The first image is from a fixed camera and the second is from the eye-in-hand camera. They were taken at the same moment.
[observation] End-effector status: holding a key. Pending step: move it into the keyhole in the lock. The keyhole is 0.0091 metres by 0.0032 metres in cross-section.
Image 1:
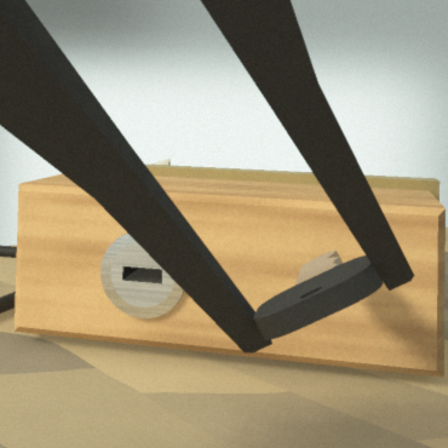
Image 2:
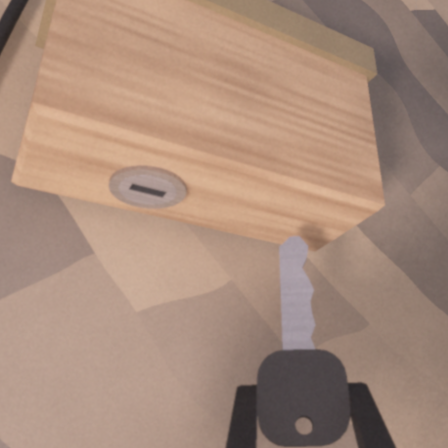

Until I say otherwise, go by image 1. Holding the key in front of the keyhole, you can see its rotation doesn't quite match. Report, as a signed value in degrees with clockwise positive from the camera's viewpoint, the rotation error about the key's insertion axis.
-30 degrees
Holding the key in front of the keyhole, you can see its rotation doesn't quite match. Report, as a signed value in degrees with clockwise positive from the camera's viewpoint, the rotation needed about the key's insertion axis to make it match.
+30 degrees
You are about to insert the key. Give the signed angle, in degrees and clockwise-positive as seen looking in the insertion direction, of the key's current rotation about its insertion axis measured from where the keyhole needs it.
-30°
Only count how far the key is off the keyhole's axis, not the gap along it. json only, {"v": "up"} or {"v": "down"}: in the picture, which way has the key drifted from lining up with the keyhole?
{"v": "up"}
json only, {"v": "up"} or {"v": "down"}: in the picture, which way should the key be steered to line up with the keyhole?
{"v": "down"}
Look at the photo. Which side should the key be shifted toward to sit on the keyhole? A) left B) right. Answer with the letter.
A
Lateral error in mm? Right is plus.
39.5 mm
